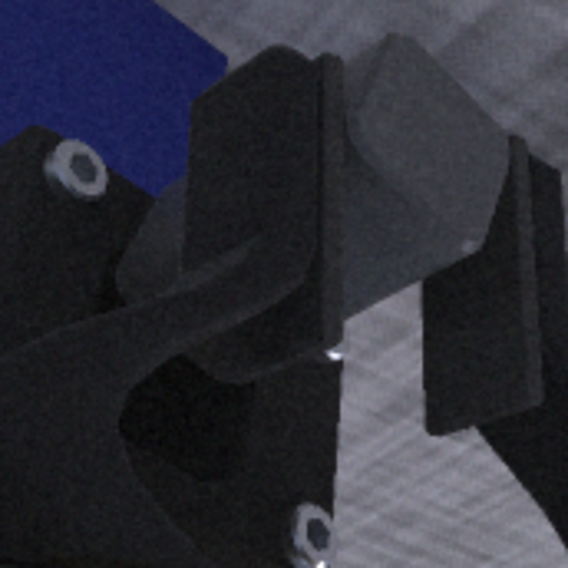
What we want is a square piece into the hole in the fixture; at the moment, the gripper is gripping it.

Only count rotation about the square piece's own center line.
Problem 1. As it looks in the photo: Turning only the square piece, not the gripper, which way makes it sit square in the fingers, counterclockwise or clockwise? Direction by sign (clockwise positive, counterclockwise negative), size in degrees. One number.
-27
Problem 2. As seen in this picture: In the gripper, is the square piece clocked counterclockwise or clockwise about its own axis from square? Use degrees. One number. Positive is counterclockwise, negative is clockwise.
-27
